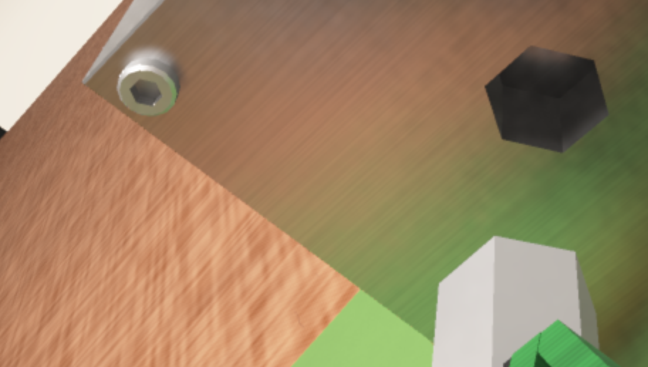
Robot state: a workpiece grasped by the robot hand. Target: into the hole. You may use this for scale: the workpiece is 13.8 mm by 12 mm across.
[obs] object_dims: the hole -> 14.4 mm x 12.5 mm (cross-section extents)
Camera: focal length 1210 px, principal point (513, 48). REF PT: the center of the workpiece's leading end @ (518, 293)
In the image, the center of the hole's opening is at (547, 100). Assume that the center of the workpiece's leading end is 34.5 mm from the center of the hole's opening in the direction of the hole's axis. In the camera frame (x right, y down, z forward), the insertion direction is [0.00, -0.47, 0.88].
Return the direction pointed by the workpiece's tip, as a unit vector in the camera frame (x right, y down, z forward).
[0.00, -0.47, 0.88]
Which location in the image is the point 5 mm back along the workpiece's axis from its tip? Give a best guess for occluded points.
(518, 332)
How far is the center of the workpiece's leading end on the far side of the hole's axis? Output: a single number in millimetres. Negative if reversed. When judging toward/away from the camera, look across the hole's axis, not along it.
-1.2
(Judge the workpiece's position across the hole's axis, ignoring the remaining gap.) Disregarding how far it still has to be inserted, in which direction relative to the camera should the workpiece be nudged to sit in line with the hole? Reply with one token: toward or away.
away
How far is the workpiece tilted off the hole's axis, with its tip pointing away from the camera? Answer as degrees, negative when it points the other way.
0
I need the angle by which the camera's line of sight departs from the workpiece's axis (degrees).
39°
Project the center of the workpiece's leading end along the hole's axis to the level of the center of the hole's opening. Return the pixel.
(517, 92)
